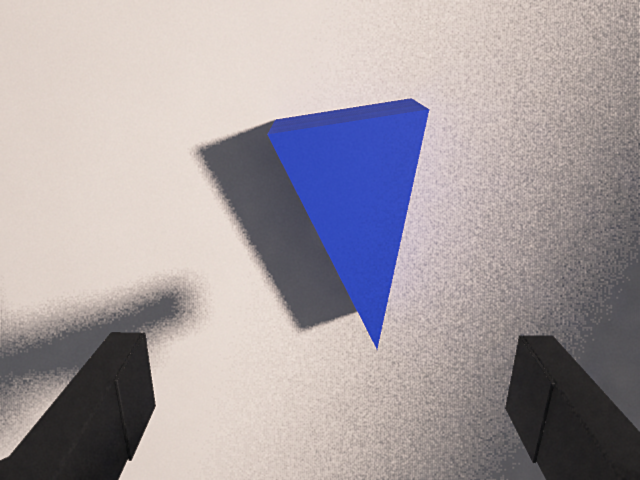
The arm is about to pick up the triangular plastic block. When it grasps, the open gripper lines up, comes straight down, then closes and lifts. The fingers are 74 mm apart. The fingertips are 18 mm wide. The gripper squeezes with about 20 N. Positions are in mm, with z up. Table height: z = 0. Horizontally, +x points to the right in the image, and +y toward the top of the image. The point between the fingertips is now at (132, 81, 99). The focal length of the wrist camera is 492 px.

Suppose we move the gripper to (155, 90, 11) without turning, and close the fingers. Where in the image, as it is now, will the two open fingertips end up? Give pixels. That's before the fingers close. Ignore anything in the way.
(288, 200) and (491, 202)

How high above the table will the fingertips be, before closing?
11 mm

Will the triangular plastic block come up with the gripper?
Yes
